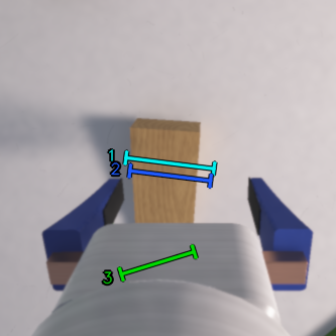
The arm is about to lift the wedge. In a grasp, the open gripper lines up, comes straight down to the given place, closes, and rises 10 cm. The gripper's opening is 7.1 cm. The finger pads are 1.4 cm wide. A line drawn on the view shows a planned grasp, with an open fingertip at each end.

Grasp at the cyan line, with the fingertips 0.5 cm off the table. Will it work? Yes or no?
Yes
